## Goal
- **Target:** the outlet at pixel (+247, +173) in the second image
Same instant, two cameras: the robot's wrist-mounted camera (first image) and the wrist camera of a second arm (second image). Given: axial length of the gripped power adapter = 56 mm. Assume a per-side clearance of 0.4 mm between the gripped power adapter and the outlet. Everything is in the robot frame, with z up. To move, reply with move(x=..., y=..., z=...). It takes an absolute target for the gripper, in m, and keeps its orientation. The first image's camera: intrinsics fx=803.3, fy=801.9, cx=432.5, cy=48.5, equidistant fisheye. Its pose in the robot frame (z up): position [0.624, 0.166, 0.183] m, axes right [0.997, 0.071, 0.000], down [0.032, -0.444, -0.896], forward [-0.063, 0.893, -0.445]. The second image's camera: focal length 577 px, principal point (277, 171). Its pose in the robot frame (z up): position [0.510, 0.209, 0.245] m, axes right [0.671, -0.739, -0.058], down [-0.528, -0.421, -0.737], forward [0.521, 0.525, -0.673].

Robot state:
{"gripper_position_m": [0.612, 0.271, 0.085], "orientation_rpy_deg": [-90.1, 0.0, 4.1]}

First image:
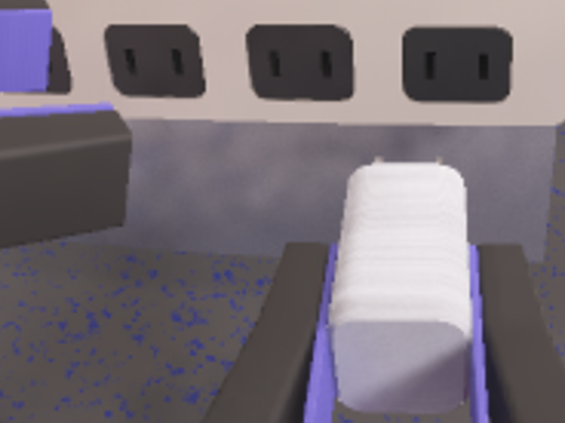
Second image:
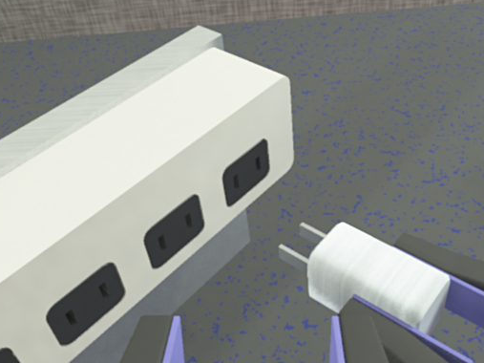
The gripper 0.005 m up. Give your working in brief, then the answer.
Now at [0.612, 0.271, 0.085]
Move by [0.000, 0.000, 0.005]
x: 0.612 + 0.000 = 0.612
y: 0.271 + 0.000 = 0.271
z: 0.085 + 0.005 = 0.090
Answer: move(x=0.612, y=0.271, z=0.090)
